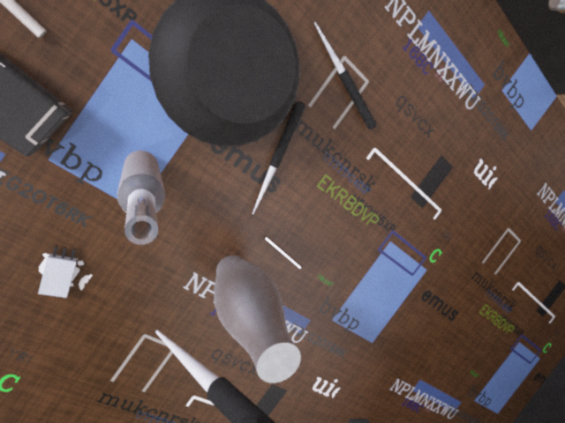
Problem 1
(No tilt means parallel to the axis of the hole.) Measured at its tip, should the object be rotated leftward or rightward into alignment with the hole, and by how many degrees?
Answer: Rightward, 23.2°
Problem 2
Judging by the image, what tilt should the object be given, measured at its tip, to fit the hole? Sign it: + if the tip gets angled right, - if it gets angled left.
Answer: 23.2°
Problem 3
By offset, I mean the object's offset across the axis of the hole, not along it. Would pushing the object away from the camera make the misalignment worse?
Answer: Yes
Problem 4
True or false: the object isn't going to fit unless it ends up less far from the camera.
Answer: True
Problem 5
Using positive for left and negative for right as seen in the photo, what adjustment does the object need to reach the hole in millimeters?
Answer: +3.7 mm
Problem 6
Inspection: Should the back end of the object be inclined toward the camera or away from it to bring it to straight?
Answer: The back end should be inclined 3.1° away from the camera.
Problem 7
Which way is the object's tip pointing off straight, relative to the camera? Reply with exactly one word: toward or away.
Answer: away
